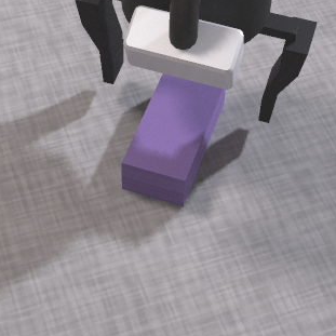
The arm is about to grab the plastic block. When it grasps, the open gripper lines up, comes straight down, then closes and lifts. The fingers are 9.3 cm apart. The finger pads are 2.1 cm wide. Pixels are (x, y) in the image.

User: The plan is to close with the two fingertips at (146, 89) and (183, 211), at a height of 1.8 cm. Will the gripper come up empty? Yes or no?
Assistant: Yes
